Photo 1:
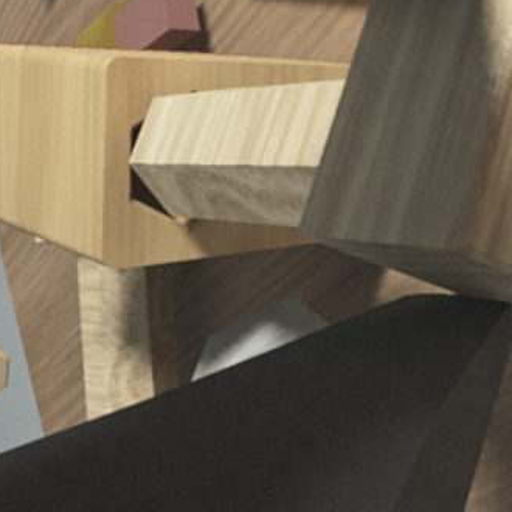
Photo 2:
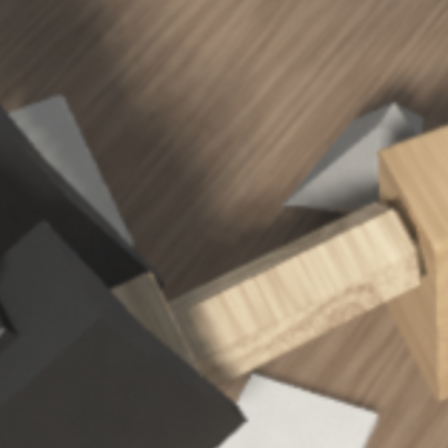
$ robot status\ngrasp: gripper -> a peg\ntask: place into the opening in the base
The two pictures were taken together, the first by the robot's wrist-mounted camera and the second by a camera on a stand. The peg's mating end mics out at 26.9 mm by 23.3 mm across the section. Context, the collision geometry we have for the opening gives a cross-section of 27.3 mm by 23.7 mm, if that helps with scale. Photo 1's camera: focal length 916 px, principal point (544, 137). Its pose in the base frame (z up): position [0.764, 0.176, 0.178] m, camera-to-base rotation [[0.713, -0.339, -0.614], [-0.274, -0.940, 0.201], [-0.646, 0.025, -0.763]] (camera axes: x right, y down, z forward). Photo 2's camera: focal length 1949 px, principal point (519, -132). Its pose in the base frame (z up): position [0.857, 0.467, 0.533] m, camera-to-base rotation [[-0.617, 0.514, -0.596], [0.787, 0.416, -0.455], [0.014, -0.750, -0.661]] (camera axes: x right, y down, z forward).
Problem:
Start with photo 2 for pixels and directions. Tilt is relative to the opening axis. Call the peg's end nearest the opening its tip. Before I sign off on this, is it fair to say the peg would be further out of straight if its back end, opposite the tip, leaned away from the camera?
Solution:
No
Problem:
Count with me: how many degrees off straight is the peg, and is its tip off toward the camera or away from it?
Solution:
4 degrees, away from the camera.
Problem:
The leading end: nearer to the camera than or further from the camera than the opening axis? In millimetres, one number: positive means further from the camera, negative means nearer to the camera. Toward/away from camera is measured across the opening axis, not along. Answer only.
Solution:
-3
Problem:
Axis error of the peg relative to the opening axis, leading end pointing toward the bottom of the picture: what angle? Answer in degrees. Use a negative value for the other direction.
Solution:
-5
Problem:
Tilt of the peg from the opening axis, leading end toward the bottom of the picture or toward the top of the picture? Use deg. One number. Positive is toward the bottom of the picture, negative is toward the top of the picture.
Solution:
-5
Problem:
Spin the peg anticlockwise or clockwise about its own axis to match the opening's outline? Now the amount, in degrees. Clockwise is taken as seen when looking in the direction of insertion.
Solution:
anticlockwise, 23°
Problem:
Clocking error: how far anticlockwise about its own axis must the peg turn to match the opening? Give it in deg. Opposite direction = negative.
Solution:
+23
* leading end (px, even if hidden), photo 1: (191, 151)
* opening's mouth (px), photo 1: (191, 161)
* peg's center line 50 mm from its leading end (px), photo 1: (346, 151)
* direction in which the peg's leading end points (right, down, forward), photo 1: [-0.76, 0.01, 0.65]
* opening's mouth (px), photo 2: (406, 235)
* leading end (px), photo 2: (400, 241)
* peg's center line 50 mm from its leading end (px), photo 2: (243, 319)
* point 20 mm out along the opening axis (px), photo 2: (342, 259)
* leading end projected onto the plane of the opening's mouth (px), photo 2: (409, 237)
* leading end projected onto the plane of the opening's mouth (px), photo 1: (184, 150)
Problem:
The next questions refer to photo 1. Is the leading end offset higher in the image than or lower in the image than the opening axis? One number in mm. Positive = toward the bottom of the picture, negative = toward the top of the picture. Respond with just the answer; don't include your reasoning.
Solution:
-2
